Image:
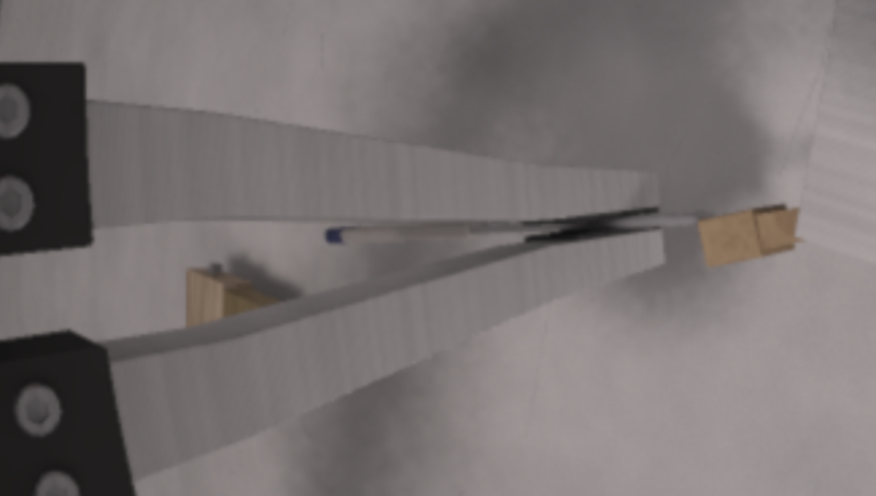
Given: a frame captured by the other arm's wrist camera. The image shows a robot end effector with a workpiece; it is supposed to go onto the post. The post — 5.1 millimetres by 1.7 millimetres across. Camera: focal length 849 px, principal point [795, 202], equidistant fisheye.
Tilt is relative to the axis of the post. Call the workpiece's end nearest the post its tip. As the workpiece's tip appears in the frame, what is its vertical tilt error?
Tip tilted down

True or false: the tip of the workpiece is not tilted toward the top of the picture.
True

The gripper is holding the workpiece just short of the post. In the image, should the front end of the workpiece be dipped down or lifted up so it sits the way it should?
up

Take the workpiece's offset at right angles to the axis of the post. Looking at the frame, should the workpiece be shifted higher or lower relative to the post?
Higher

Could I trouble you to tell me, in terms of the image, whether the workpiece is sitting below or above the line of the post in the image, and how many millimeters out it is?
Below, 3.3 mm

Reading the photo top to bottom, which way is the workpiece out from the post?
Toward the bottom
